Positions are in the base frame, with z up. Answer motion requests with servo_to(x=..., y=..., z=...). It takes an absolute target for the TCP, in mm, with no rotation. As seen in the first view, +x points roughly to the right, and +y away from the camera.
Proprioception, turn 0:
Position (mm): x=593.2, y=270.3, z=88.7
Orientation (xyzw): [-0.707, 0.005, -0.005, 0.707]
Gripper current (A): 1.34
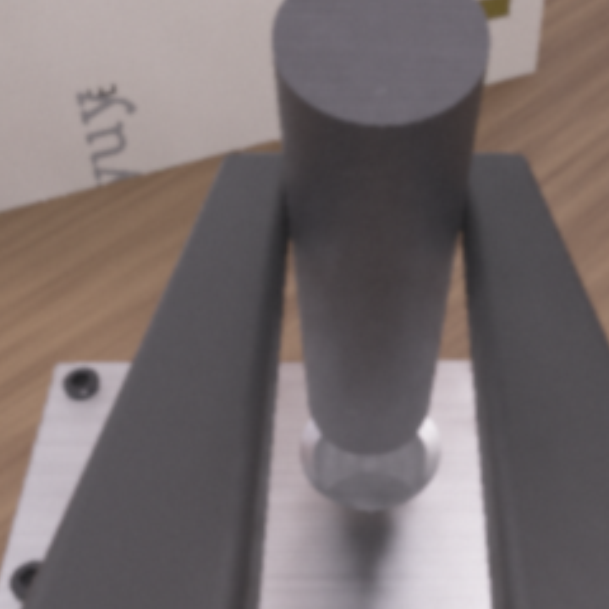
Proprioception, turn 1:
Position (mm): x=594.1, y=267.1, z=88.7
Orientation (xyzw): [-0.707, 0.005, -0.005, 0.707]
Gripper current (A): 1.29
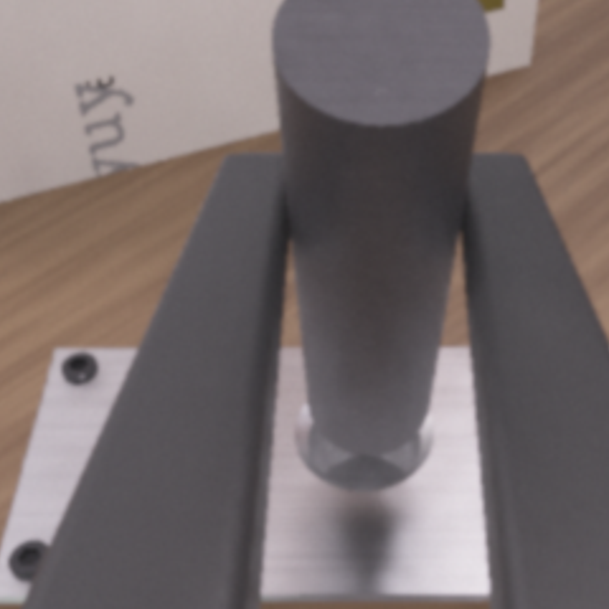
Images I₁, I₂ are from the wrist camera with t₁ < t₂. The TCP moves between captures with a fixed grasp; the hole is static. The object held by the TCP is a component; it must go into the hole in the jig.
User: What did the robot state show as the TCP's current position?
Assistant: x=594.1, y=267.1, z=88.7
